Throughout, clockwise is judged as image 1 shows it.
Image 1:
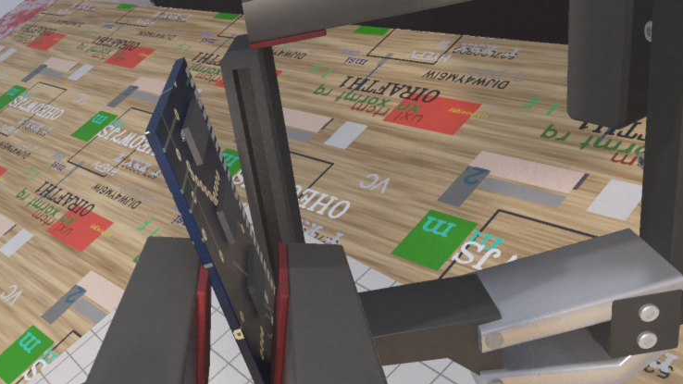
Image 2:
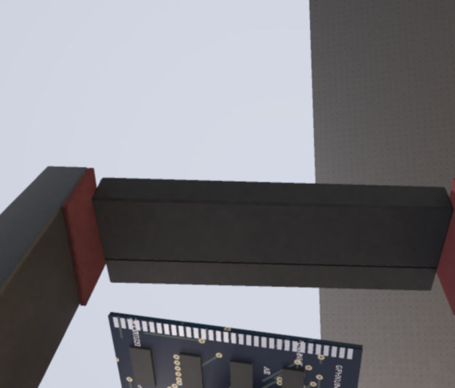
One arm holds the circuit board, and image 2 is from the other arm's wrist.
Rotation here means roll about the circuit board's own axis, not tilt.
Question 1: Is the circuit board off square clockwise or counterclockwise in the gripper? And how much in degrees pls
22° counterclockwise

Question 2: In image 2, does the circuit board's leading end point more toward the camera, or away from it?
toward
